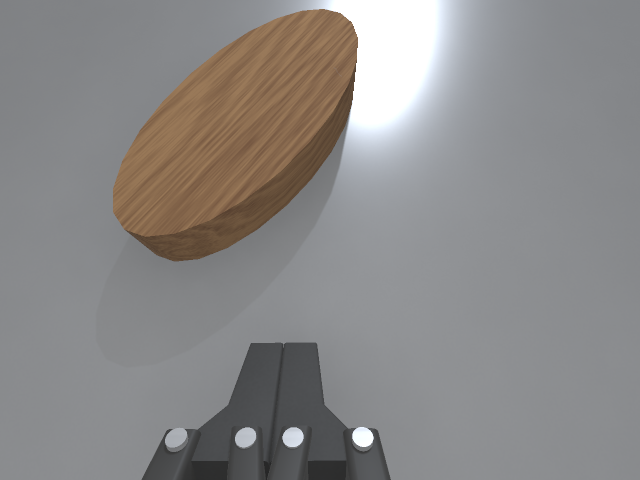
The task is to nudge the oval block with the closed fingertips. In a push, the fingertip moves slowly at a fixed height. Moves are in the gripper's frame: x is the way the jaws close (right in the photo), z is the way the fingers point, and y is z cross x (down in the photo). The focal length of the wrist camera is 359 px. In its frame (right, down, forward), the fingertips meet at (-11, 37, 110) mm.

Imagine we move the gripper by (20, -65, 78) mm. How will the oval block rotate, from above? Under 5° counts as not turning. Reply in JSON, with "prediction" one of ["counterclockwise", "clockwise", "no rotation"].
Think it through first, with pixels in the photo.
The push goes from (284, 359) to (340, 102).
In the photo, it goes mostly up.
The center of mass is at (253, 127). Projected to the push's height, it's at (254, 131).
The push's line passes right of the center of mass.
Pushing up, right of the center of mass, turns it counterclockwise.
Answer: {"prediction": "counterclockwise"}
